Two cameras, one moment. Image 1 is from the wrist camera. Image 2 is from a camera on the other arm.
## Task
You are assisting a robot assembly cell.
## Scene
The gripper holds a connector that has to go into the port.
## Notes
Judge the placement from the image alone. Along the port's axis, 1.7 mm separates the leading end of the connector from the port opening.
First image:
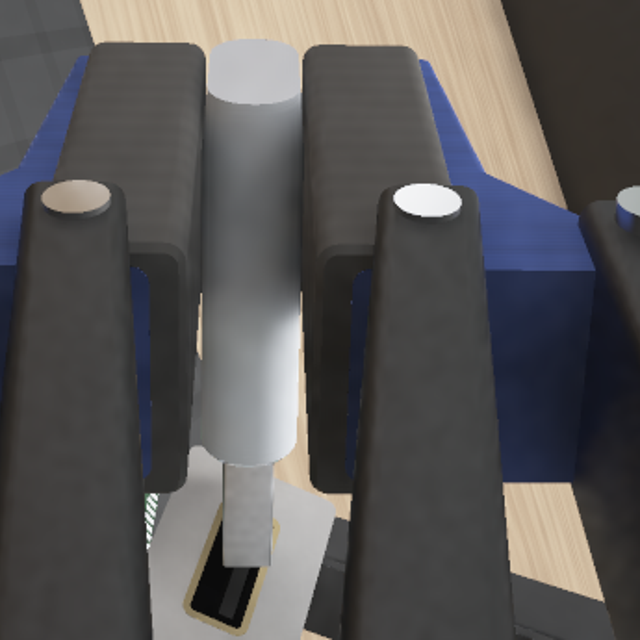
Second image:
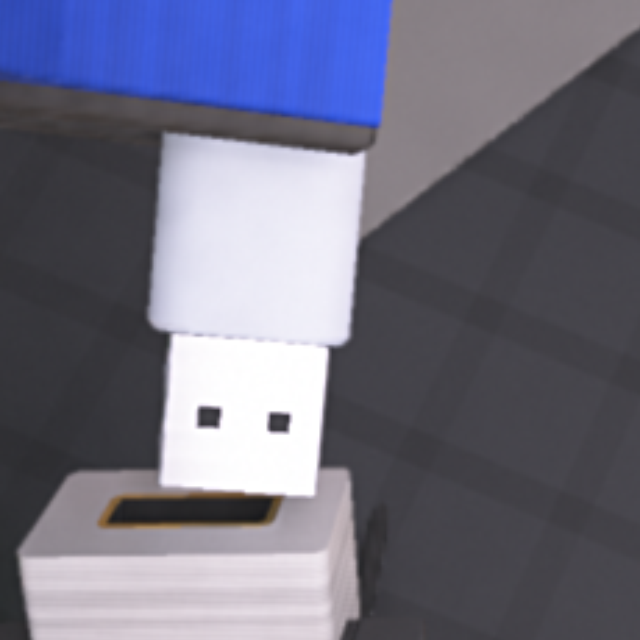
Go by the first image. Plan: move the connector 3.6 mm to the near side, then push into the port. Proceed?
No. Swing the connector's back end 18.1° right and 5.9° to the near side, pivoting on its leading end. Roll it 13.9° clockwise, as seen from its back end. Then make that move, and guide it straight in.
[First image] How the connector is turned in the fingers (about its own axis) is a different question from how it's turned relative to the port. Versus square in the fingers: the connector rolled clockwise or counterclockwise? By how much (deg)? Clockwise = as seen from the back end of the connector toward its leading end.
0.0°
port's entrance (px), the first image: (233, 564)
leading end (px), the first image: (247, 522)
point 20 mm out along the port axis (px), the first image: (296, 419)
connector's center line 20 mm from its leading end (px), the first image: (250, 341)
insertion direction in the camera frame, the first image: [-0.29, 0.82, 0.49]
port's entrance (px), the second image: (191, 510)
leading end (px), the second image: (236, 489)
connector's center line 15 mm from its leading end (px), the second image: (252, 297)
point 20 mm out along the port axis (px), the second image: (163, 265)
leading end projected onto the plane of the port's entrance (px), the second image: (238, 509)
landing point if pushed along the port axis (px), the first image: (242, 534)
